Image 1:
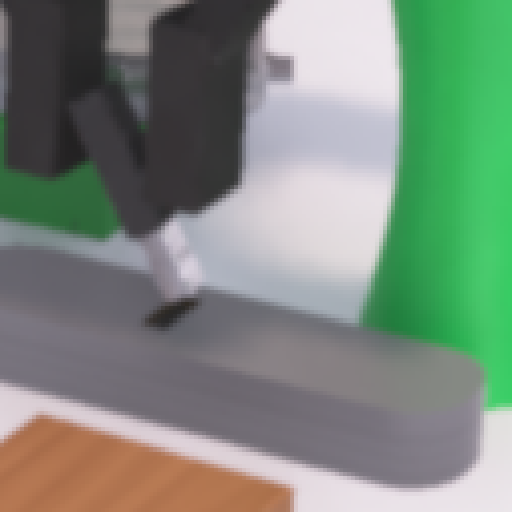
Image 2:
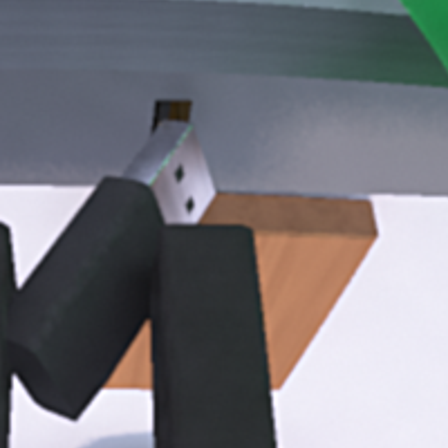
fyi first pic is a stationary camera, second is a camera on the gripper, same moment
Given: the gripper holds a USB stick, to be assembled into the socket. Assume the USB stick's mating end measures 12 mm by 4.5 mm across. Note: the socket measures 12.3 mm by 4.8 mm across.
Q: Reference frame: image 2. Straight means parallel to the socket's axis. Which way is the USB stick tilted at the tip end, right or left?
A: Right
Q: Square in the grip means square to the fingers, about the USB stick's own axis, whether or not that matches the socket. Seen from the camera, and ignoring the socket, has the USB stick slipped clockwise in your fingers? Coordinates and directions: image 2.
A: No
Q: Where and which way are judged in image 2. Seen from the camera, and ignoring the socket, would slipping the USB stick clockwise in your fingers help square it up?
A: Yes
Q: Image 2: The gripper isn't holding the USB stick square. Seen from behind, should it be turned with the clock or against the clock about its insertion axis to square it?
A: It should be turned with the clock.
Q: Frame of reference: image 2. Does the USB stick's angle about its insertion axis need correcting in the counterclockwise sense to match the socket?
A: No.
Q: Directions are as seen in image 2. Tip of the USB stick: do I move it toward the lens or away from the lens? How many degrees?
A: Toward the lens, 6°
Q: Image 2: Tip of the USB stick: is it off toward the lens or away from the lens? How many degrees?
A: Away from the lens, 6°
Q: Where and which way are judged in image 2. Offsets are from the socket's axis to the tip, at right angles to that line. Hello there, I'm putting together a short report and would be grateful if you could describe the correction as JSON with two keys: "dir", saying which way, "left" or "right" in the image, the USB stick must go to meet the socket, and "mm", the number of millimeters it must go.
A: {"dir": "left", "mm": 2}
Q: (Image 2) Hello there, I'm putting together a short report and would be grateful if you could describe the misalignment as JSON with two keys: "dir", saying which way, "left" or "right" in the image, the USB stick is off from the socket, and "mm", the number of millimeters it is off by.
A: {"dir": "right", "mm": 2}
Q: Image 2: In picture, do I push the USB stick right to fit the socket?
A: No
